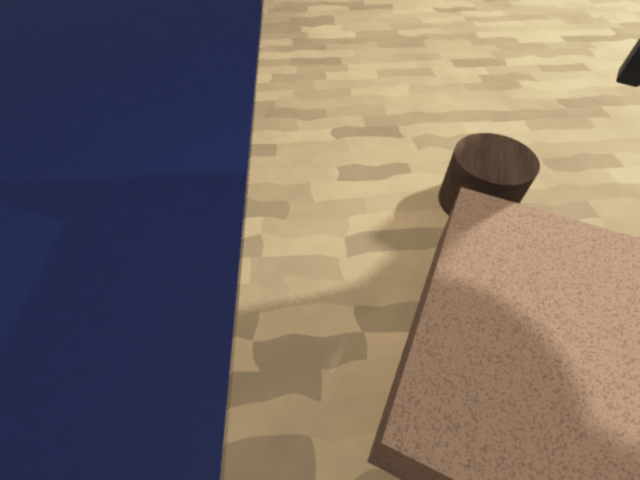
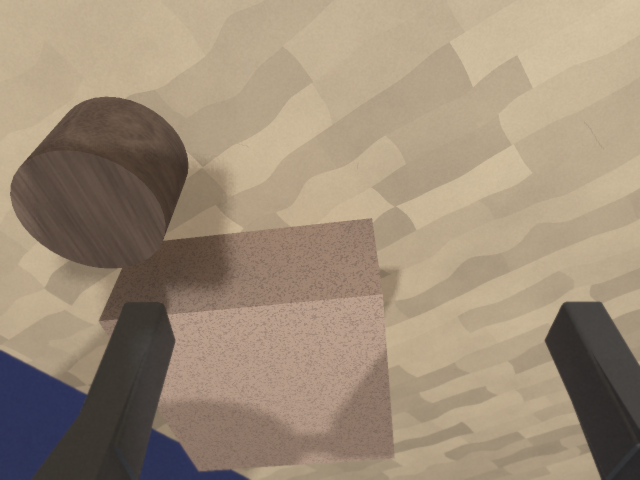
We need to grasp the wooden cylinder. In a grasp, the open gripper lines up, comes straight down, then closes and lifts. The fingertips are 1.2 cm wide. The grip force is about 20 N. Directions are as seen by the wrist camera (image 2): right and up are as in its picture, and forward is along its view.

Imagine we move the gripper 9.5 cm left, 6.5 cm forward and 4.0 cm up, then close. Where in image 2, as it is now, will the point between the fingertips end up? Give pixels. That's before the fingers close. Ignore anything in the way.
[86, 181]

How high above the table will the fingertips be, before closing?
1.4 cm

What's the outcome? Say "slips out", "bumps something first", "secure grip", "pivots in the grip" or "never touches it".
secure grip
